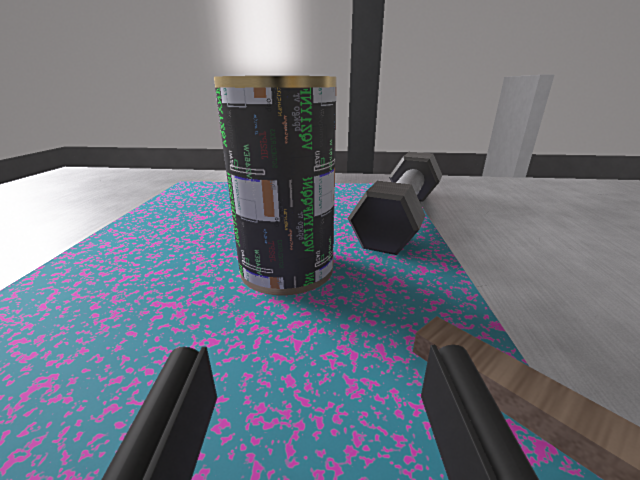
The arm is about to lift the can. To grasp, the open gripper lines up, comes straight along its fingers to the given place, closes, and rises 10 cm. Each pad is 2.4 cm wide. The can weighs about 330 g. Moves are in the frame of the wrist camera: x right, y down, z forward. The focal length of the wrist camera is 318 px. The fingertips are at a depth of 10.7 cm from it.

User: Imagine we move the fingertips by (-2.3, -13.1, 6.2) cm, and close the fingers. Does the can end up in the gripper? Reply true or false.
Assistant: true
